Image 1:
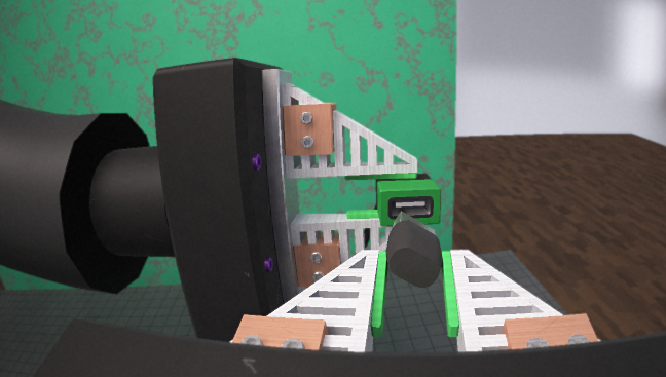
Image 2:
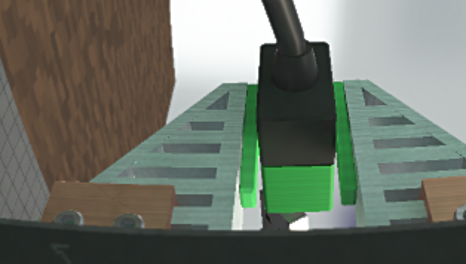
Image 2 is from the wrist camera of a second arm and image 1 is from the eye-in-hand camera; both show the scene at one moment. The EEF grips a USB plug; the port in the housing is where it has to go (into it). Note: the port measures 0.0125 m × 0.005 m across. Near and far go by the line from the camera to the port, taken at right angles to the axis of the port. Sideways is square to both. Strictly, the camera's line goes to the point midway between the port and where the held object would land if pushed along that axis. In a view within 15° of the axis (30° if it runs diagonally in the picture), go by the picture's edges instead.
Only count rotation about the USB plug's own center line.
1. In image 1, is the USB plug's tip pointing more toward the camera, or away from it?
Away
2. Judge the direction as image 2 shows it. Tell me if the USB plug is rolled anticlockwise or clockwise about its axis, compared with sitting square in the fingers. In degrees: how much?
31.4 deg anticlockwise
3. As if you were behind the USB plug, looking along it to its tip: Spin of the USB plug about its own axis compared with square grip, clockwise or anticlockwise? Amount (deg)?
31.4 deg clockwise
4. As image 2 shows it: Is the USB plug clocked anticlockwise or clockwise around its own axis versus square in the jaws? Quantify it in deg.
31.4 deg anticlockwise
